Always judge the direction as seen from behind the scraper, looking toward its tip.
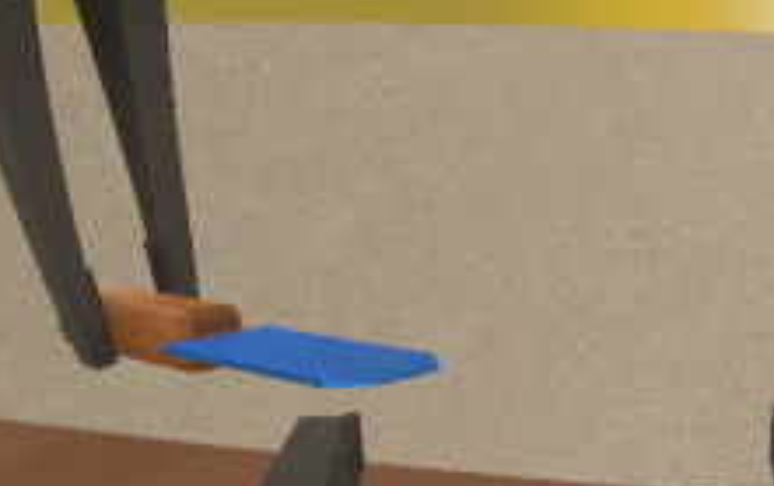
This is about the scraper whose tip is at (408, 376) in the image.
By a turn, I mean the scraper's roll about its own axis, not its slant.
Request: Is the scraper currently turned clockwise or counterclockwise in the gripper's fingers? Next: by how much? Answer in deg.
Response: counterclockwise, 11.5 deg
